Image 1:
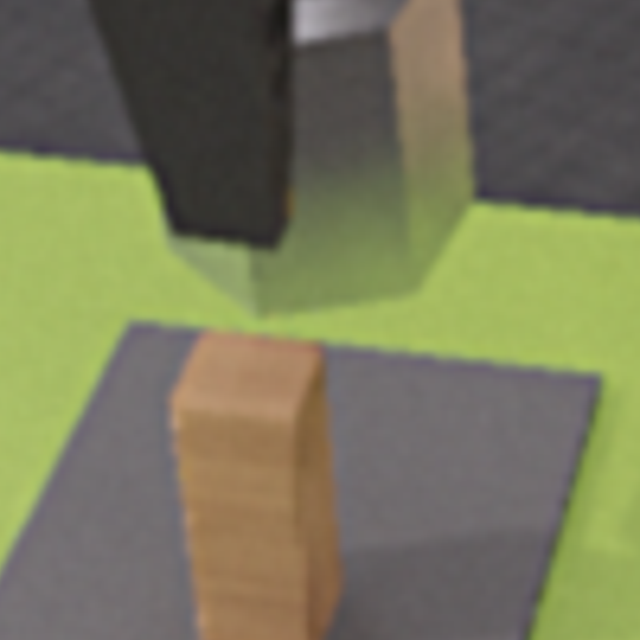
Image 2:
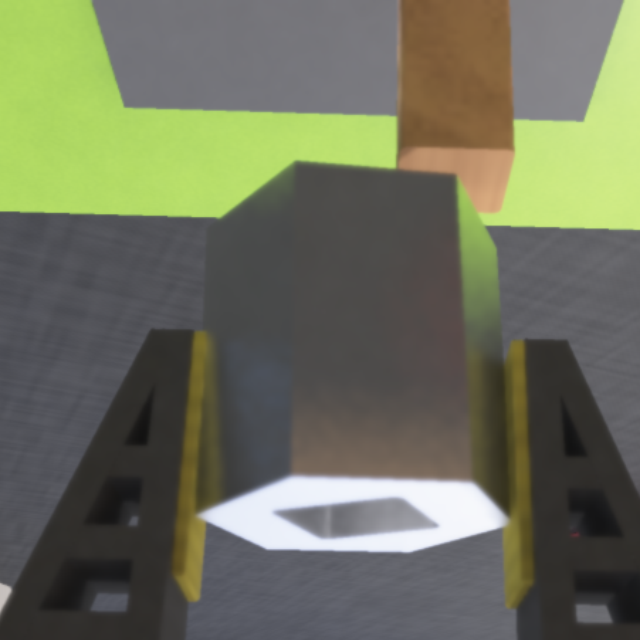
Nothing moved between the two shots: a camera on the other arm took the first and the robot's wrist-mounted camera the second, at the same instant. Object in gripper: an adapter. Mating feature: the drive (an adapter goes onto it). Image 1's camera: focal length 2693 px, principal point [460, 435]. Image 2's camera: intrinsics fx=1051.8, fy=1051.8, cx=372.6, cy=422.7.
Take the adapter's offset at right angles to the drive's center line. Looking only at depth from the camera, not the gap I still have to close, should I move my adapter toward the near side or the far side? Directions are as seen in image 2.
Toward the far side.

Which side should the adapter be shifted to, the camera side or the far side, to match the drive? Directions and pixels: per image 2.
The far side, 6 mm.

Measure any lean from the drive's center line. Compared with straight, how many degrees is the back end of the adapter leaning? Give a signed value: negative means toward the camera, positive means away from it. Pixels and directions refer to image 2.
+2°

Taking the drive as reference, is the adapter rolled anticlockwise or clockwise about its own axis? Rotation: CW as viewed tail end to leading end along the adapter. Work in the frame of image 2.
Anticlockwise

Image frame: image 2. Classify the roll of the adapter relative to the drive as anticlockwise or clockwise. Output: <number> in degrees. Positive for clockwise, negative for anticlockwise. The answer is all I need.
-22

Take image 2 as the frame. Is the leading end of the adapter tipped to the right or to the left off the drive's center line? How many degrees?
Left, 2°

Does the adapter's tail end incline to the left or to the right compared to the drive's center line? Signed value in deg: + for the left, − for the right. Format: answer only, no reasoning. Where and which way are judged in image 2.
-2
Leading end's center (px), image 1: [321, 227]
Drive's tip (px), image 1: [247, 373]
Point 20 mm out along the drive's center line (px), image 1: [230, 209]
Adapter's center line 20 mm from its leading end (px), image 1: [299, 60]
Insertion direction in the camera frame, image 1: [0.03, 0.76, 0.64]
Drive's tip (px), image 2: [452, 181]
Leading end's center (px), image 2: [354, 236]
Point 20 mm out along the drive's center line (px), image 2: [454, 339]
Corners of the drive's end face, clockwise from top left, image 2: [400, 146], [516, 150], [500, 213], [395, 210]
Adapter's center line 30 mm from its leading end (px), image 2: [358, 509]
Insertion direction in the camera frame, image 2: [0.02, -0.93, 0.36]
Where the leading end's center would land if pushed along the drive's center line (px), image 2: [357, 150]
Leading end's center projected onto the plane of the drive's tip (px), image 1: [327, 313]
